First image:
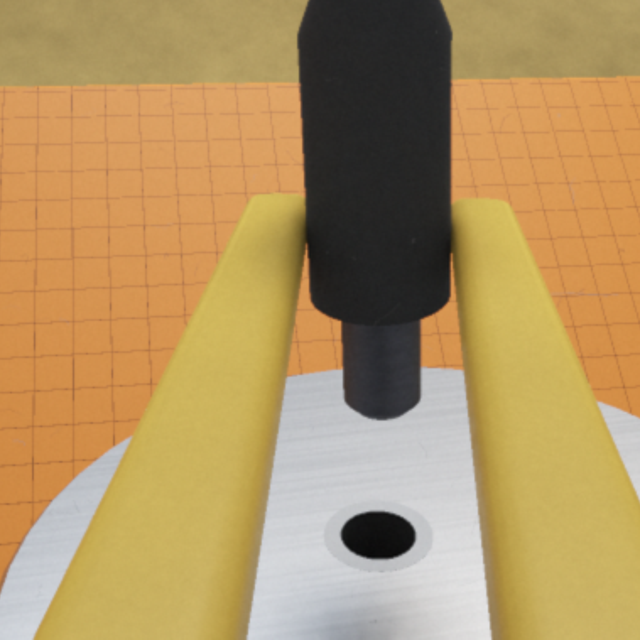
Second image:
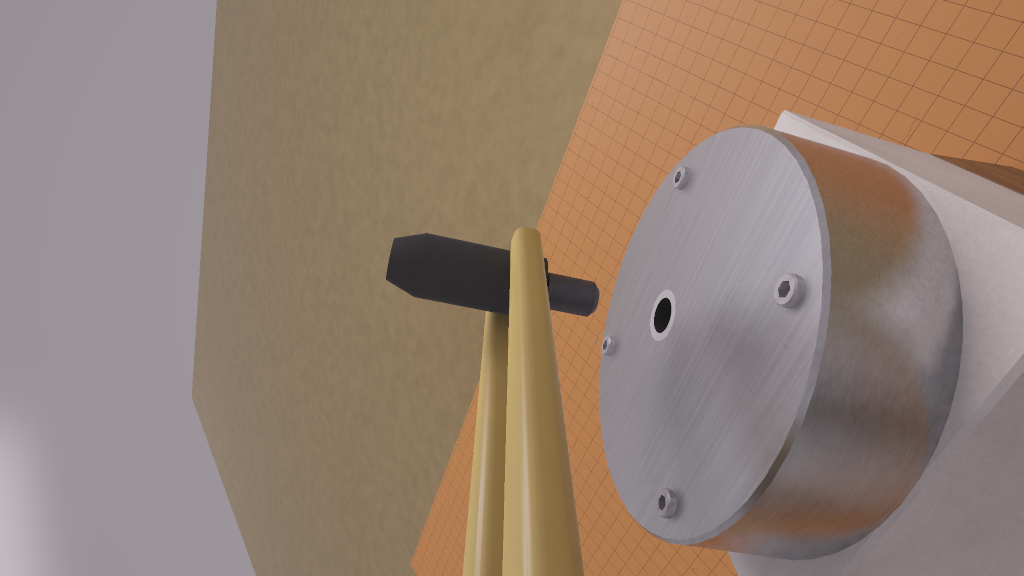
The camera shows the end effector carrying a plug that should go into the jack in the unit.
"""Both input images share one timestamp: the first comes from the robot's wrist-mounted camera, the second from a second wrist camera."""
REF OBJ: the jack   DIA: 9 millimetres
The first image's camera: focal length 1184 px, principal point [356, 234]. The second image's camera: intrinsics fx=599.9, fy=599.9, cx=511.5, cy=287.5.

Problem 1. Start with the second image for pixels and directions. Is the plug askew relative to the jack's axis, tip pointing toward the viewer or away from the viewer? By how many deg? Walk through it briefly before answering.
If it were straight, the plug would be seen about 71° from end-on
It's seen about 73° from end-on
Its tail end leans 73 - 71 = 2° away from the viewer, so its tip points toward the viewer
Answer: toward, 2 degrees
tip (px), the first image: [382, 405]
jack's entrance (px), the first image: [378, 534]
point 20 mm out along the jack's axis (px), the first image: [382, 390]
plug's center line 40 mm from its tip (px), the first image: [375, 55]
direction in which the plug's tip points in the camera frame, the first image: [0.03, 0.92, 0.40]
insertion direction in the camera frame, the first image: [-0.01, 0.91, 0.42]
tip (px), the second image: [594, 300]
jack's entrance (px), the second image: [662, 315]
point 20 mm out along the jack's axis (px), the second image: [587, 298]
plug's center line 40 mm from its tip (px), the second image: [430, 267]
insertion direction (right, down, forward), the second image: [0.96, 0.21, 0.20]
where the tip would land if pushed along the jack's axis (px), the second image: [662, 315]
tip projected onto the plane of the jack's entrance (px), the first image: [379, 534]
